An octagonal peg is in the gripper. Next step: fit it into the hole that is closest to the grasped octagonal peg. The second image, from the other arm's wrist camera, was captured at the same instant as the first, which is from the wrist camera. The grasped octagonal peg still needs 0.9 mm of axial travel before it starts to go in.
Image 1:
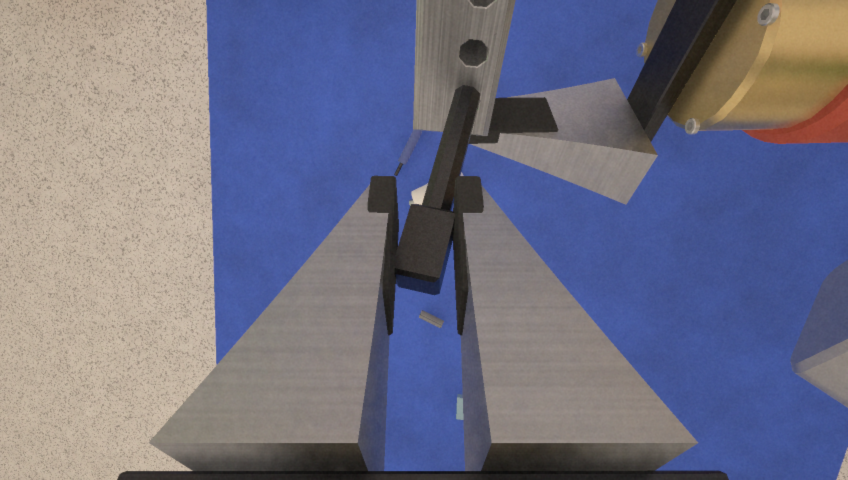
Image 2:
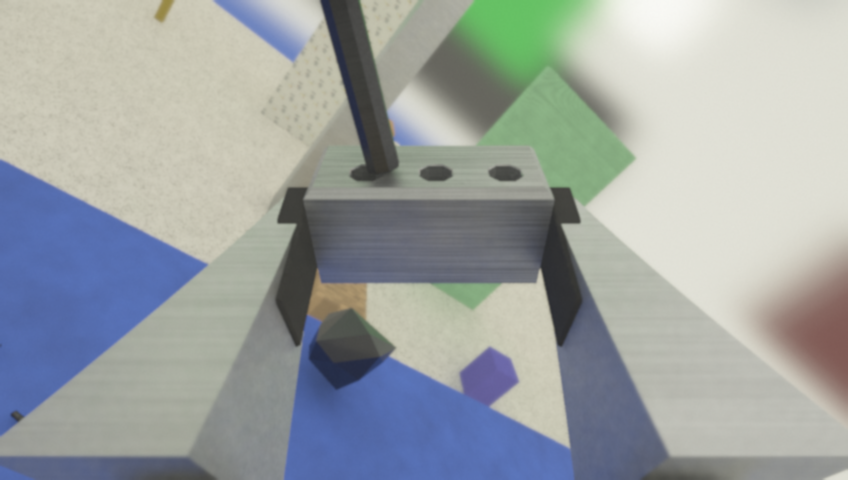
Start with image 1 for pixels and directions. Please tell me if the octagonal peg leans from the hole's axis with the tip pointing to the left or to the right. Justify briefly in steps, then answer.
Tip at (468, 93)
50 mm back along its center line: (425, 248)
If it were straight, that would be at (463, 232)
The difference has a component of 38.3 px to the left
At about 4.34 px/mm, that's 38.3 / 4.34 = 8.8 mm
Its back end leans asin(8.8 / 50) = 10° that way, so its tip points to the right
Answer: right
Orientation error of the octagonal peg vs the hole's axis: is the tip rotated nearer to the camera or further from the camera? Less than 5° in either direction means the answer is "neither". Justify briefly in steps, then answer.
Tip at (468, 93)
50 mm back along its center line: (425, 248)
If it were straight, that would be at (463, 232)
The difference has a component of 22.9 px further from the camera
At about 2.55 px/mm, that's 22.9 / 2.55 = 9.0 mm
Its back end leans asin(9.0 / 50) = 10° that way, so its tip points nearer to the camera
Answer: nearer
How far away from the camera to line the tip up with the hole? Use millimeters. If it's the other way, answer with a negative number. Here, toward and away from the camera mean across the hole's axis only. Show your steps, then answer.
Image 1: tip at (468, 93), hole at (466, 103)
Image 2: tip at (384, 169), hole at (366, 172)
Let g be the gap along the axis, d the offset away from image 1's camera, and s the offset to the right in image 1
s ≈ 0.4 mm
In image 1 it looks -2.8 mm out along the axis: 0.6 g + 0.8 d = -2.8
In image 2 it looks 0.5 mm out along the axis: 0.87 g + 0.03 d - 0.49 s = 0.5
Solving: g = 0.9 mm, d = -4.2 mm
Answer: +4.2
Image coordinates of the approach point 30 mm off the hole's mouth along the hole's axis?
(463, 177)
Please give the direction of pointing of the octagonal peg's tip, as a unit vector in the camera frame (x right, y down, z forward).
[0.24, -0.88, 0.41]
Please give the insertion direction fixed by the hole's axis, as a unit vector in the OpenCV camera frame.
[0.07, -0.81, 0.59]
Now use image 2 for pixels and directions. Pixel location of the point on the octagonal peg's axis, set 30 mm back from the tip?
(347, 26)
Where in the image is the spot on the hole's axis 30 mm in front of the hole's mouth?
(352, 32)
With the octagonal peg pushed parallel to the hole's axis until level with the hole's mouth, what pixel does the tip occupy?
(384, 172)
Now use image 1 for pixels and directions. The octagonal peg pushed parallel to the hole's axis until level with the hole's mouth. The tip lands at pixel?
(468, 91)
